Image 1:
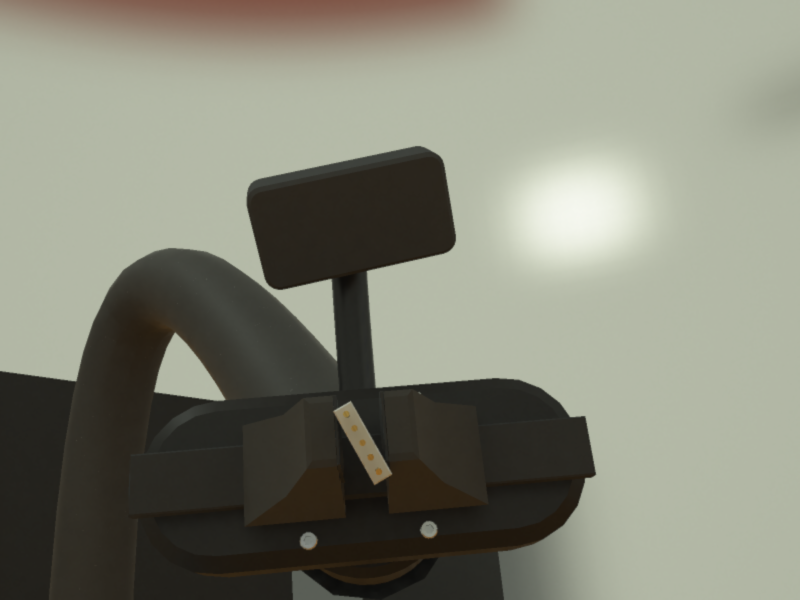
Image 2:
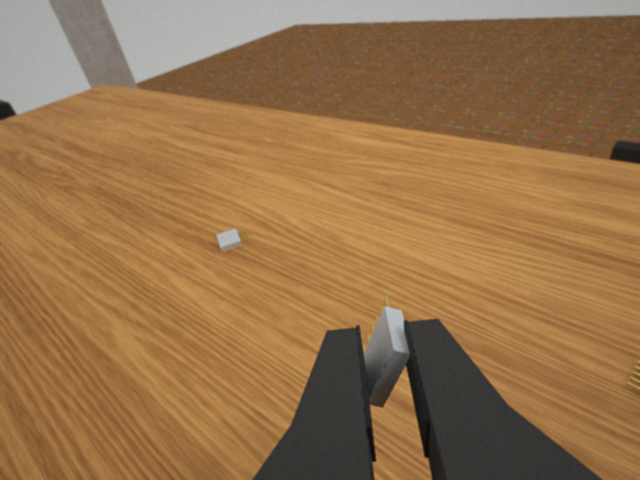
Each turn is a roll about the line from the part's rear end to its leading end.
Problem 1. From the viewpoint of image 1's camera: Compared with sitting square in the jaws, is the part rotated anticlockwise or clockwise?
anticlockwise
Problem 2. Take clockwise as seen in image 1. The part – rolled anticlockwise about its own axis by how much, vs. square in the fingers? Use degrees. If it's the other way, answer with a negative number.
25
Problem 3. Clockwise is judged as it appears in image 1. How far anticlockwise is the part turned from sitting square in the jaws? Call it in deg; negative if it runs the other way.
25
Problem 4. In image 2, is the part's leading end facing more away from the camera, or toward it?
away
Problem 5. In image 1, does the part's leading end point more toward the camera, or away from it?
toward
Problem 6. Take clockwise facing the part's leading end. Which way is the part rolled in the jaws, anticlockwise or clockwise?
anticlockwise
